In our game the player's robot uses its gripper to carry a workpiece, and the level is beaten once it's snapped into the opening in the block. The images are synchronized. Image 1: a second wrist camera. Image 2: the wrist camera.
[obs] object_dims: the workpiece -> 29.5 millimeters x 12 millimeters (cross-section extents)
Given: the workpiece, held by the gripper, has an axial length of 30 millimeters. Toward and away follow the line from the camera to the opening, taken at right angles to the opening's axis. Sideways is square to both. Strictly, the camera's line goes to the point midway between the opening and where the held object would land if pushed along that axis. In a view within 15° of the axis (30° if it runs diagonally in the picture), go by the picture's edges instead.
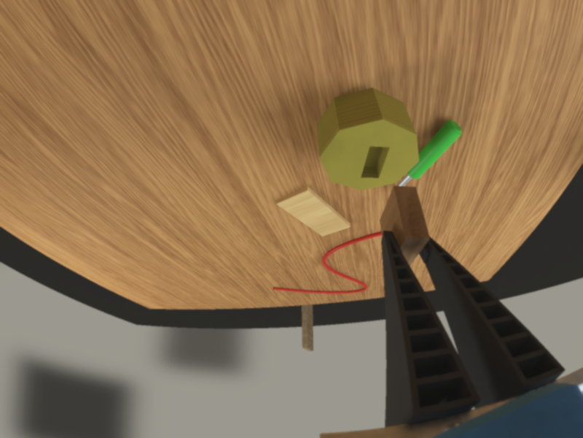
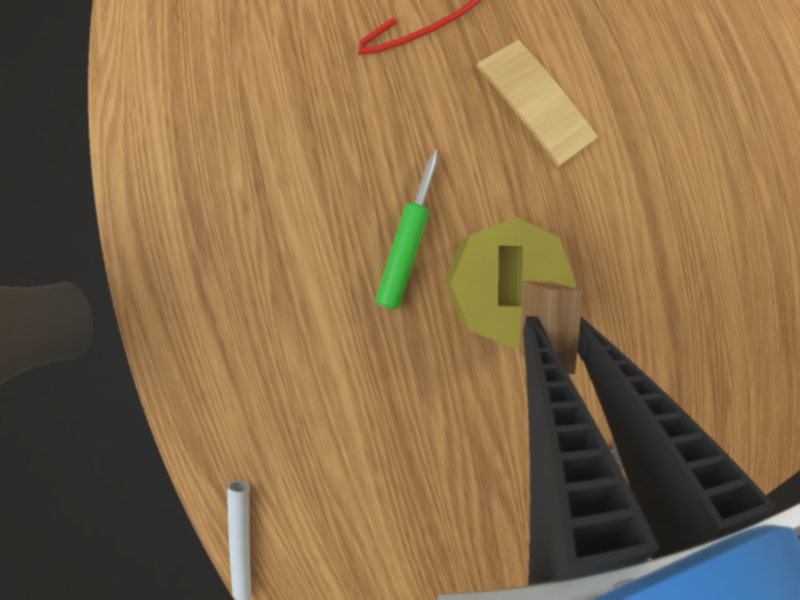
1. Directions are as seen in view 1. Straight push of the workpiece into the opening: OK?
Not yet. Tilt the workpiece's back end 4 deg away from the viewer, pivoting on its leading end. Move the workpiece 7.4 mm to the left and 14.5 mm away from the viewer. Then guide it straight in.
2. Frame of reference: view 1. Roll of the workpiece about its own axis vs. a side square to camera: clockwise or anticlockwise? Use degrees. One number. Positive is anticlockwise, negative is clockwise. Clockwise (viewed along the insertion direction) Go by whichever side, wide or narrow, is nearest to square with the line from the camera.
-24
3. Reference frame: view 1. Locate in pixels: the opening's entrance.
(374, 163)
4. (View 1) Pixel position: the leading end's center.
(396, 204)
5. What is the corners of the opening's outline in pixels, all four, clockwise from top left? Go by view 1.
(369, 146), (389, 147), (378, 178), (360, 177)
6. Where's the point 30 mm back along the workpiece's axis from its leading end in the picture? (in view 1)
(407, 254)
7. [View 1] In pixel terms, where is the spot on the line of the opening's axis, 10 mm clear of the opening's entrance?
(377, 175)
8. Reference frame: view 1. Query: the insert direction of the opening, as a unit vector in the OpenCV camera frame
[0.00, -0.86, 0.51]
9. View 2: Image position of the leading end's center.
(534, 317)
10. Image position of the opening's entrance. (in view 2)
(510, 276)
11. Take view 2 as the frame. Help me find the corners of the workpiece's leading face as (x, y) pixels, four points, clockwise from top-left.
(522, 281), (549, 281), (545, 352), (518, 353)
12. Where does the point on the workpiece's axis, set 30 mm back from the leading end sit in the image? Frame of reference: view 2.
(563, 333)
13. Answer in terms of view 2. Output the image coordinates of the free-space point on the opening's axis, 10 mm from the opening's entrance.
(516, 276)
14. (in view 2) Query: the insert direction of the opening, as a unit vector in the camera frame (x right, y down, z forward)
[0.00, -0.07, 1.00]
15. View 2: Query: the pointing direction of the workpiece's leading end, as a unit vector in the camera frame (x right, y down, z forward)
[-0.02, -0.14, 0.99]
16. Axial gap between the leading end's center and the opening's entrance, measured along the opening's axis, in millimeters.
42.9 mm
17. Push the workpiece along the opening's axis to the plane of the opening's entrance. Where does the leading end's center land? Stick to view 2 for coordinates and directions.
(507, 308)
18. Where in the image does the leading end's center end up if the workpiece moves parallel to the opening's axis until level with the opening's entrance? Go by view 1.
(382, 145)
